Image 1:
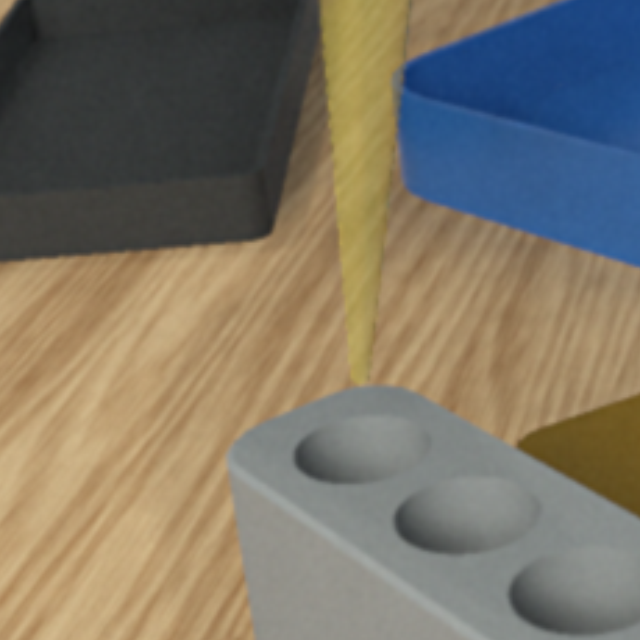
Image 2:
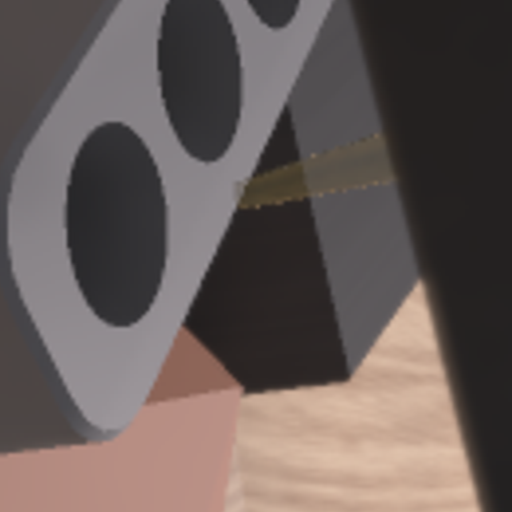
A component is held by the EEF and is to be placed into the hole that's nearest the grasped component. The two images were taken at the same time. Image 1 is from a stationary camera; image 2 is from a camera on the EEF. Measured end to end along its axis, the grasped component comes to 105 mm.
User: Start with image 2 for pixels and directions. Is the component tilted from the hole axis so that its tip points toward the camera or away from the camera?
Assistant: toward
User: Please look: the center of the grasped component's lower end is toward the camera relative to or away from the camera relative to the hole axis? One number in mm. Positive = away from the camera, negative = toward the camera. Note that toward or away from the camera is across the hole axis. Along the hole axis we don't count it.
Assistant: 1
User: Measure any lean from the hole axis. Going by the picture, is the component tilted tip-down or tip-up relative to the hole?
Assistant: tip-down
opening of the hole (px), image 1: [362, 448]
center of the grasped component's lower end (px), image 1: [360, 378]
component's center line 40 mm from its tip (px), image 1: [364, 62]
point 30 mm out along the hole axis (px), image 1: [331, 213]
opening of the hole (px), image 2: [119, 223]
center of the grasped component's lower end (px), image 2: [238, 196]
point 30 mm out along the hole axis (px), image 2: [484, 175]
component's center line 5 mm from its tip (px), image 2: [300, 179]
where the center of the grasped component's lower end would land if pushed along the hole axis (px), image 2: [123, 211]
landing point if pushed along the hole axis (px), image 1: [369, 451]
